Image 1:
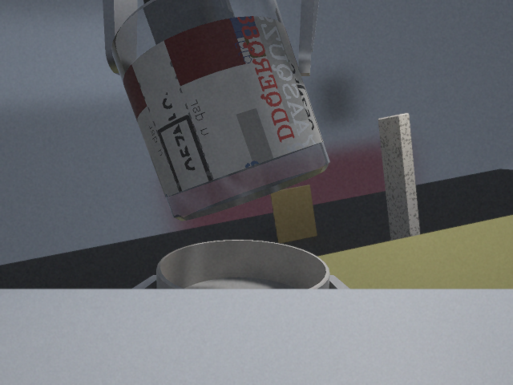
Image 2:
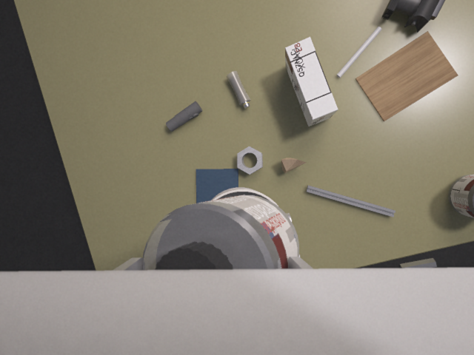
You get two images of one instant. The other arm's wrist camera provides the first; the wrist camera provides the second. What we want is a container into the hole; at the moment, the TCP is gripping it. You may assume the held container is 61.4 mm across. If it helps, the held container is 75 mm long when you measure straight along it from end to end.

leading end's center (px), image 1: [253, 193]
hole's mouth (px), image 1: [244, 262]
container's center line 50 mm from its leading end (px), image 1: [208, 66]
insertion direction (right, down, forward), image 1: [-0.04, 0.99, 0.13]
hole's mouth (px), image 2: [242, 236]
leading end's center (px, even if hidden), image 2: [248, 245]
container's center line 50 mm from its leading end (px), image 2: [214, 269]
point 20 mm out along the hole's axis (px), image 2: [243, 242]
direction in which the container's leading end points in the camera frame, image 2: [0.34, 0.00, 0.94]
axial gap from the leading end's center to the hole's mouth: 28 mm
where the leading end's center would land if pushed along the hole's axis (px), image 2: [246, 236]
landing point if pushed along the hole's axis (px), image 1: [250, 263]

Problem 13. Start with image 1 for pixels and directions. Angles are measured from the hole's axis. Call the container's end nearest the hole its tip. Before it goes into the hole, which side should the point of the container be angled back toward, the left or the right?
It should be angled back toward the left.

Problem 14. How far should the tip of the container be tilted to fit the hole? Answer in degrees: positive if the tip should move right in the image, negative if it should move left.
-21°

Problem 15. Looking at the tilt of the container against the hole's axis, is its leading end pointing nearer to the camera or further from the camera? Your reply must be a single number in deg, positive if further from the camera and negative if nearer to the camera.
-4

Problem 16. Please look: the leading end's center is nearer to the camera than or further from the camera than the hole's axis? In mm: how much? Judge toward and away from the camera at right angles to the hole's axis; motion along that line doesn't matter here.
0 mm
